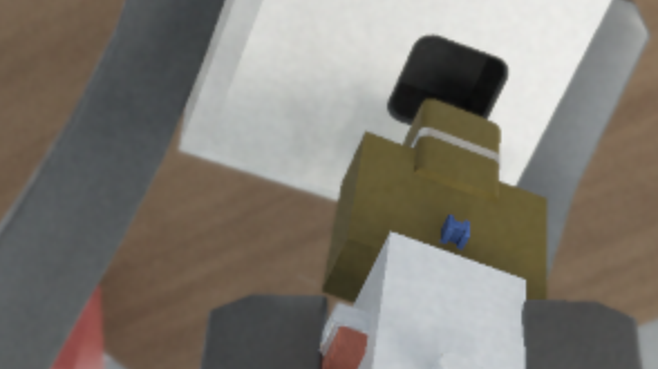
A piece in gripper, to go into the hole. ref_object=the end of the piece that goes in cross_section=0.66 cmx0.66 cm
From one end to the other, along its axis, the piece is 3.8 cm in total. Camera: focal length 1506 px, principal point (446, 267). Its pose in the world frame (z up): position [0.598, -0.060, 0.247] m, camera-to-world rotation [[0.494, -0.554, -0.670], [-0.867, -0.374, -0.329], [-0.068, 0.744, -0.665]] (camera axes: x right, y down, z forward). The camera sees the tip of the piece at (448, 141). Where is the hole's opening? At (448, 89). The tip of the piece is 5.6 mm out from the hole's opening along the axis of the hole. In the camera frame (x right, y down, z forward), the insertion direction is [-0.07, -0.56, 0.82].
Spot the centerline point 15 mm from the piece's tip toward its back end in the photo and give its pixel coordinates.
(438, 260)
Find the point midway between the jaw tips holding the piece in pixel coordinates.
(423, 312)
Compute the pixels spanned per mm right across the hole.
12.3
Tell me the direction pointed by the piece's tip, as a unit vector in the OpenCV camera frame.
[0.05, -0.63, 0.78]
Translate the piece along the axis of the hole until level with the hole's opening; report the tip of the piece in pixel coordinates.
(444, 107)
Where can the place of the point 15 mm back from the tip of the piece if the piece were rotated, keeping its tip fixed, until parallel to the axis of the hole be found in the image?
(463, 246)
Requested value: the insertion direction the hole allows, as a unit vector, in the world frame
[-0.27, 0.00, -0.96]
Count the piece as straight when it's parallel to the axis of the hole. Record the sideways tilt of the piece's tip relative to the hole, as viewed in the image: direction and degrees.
Right, 8°
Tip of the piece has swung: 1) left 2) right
2
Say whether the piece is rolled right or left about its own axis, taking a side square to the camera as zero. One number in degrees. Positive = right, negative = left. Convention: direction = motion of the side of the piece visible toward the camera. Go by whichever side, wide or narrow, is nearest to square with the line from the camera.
+18
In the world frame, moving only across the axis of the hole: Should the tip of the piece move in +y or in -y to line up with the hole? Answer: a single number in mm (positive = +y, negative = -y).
+1
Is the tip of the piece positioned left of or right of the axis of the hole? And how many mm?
1 mm left
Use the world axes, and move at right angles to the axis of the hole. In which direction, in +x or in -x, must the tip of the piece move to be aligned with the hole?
+x
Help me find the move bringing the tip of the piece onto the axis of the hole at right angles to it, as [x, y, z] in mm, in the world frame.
[1.5, 0.5, -0.4]
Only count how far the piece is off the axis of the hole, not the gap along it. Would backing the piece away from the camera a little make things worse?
Yes
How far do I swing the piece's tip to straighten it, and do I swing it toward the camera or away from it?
4°, away from the camera
